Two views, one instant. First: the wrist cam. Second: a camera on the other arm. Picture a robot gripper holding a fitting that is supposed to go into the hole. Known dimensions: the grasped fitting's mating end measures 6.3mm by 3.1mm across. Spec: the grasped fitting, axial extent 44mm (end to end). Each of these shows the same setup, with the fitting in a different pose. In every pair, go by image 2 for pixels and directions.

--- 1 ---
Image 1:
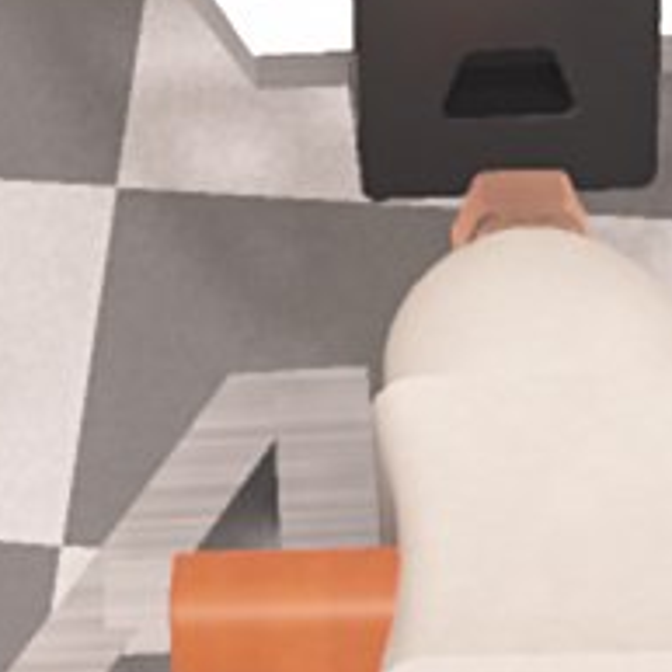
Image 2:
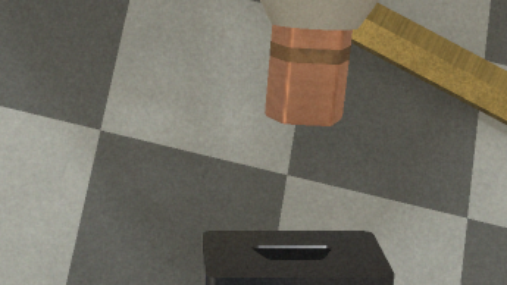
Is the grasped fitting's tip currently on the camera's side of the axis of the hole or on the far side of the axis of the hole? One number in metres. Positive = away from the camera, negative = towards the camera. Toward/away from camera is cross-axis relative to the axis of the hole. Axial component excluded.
0.002

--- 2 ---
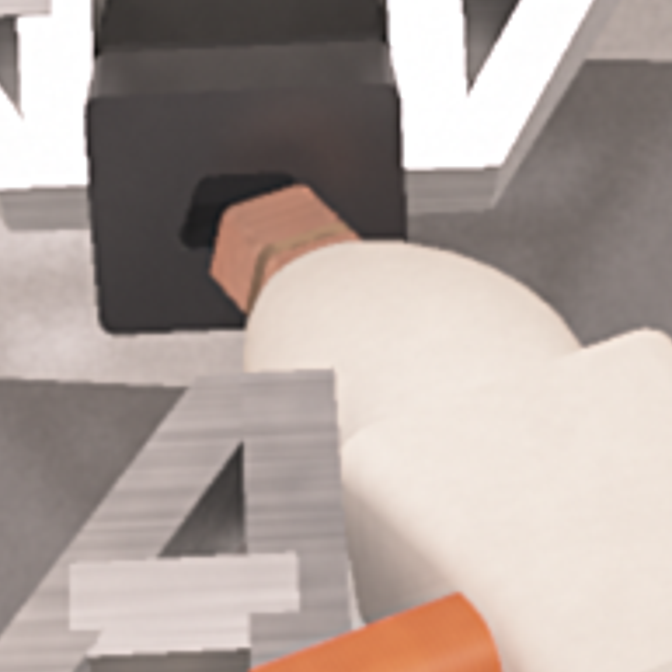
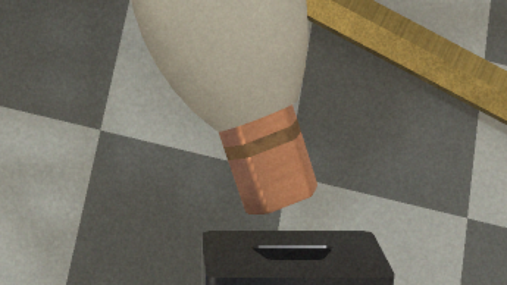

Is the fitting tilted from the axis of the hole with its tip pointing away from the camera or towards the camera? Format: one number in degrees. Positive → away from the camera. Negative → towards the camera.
-4

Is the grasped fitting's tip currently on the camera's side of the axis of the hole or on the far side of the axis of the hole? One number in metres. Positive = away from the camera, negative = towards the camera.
-0.001

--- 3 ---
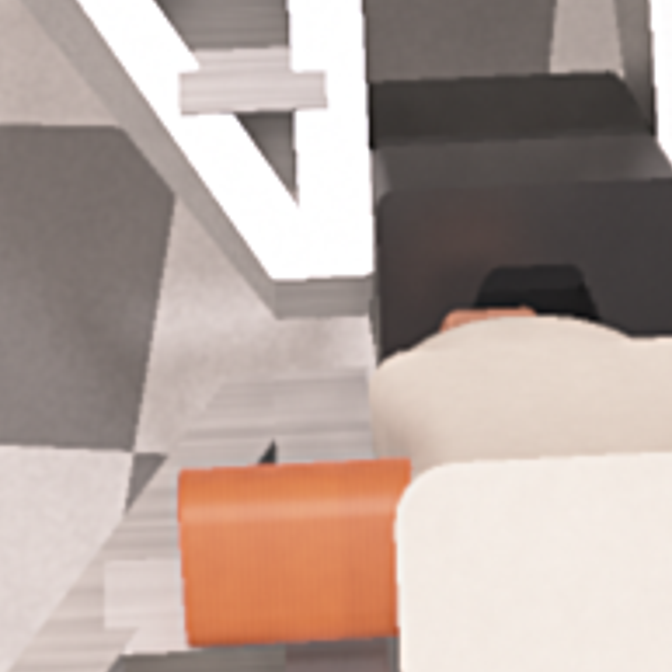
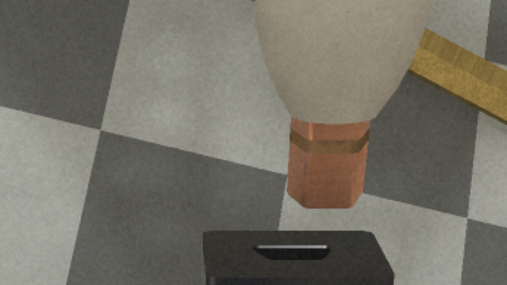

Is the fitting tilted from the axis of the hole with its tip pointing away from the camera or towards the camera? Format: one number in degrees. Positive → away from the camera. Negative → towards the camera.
9

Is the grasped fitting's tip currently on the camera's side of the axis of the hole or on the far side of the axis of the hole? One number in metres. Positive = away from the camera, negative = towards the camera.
0.001

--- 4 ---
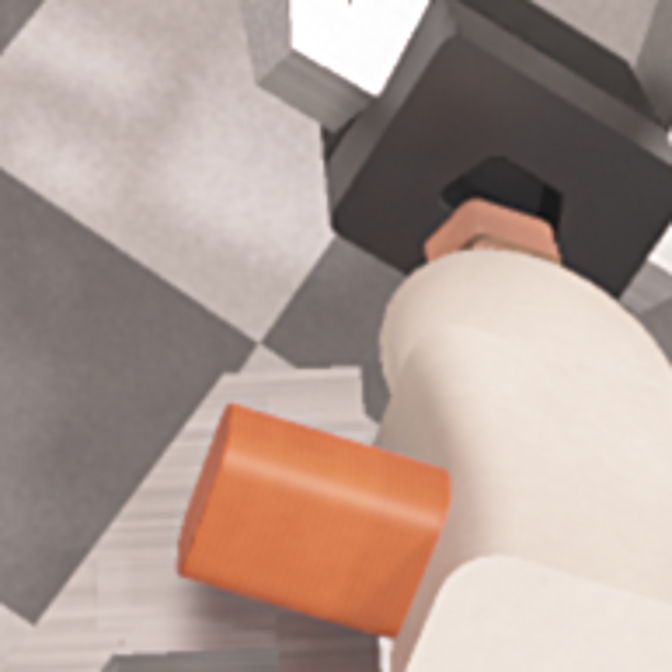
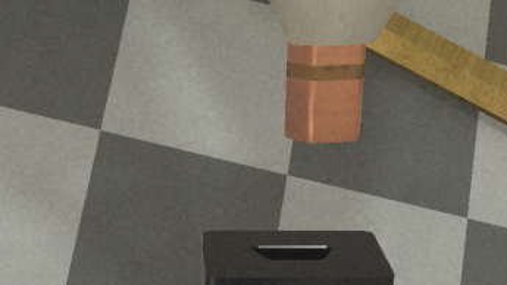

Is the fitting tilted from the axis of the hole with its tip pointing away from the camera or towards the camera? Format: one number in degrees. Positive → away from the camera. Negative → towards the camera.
-1

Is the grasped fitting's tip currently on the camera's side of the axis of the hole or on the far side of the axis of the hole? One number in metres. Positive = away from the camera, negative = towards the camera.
0.000

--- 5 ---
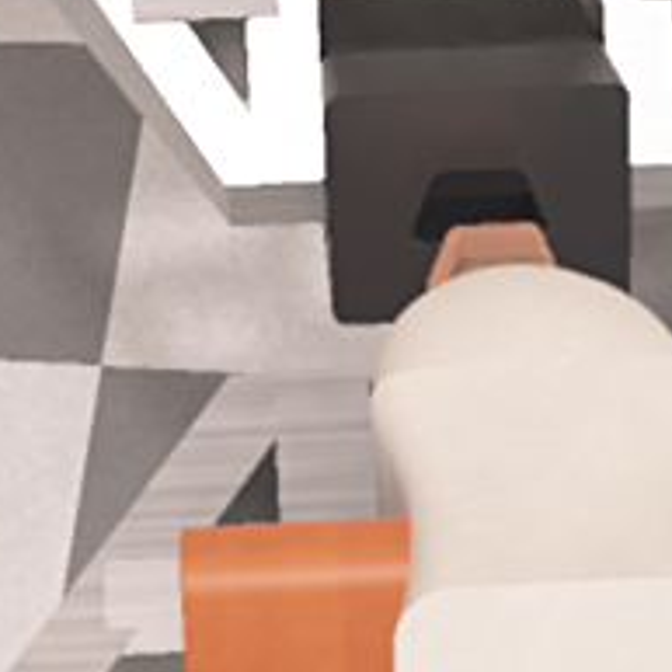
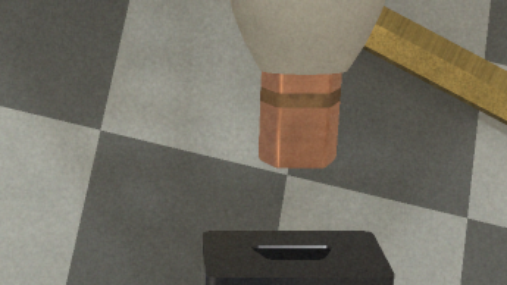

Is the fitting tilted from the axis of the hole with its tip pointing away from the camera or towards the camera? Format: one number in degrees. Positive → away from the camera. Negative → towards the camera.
0

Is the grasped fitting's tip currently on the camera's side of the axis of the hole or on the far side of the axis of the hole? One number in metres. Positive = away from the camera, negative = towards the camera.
0.000
